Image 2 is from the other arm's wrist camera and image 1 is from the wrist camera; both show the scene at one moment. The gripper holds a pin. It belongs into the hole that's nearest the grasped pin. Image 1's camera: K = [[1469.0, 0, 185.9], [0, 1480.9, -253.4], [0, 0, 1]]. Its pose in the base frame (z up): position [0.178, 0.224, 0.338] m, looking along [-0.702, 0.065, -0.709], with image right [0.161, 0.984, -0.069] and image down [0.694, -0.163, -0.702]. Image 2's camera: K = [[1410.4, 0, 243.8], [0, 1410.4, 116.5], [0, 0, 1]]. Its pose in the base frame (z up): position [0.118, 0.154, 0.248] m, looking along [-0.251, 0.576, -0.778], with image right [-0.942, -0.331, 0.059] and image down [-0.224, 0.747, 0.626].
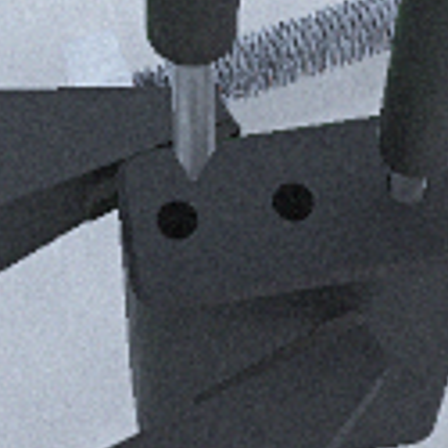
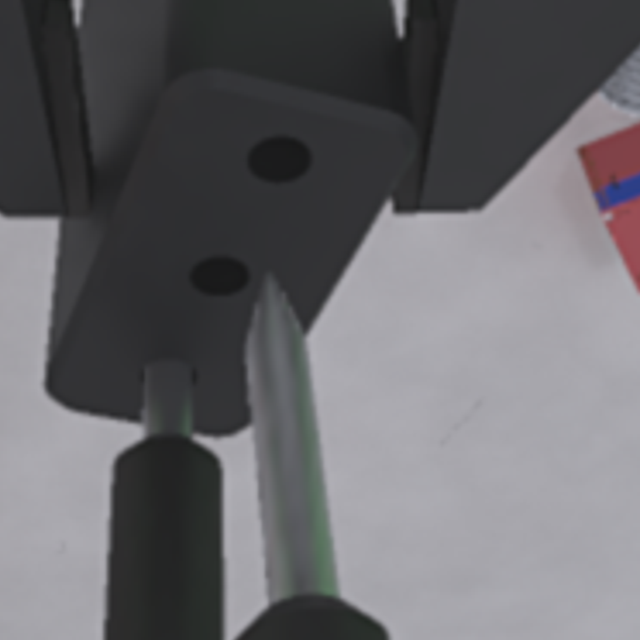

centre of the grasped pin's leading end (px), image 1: (193, 179)
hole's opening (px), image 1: (176, 220)
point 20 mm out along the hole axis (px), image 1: (175, 141)
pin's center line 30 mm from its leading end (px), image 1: (192, 33)
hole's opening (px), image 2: (279, 160)
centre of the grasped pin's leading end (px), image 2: (268, 275)
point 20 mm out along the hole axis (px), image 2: (291, 346)
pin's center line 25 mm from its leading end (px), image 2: (300, 561)
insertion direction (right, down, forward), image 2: [-0.03, -0.67, 0.74]
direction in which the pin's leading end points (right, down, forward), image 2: [-0.07, -0.68, 0.73]
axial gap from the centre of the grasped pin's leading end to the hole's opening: 11 mm
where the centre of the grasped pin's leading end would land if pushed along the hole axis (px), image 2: (263, 175)
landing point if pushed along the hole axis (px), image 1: (193, 222)
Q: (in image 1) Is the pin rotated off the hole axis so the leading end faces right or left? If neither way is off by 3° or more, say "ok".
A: ok
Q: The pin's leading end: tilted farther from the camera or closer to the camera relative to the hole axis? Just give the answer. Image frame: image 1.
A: closer
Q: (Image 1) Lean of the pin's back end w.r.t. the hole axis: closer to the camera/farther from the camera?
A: farther
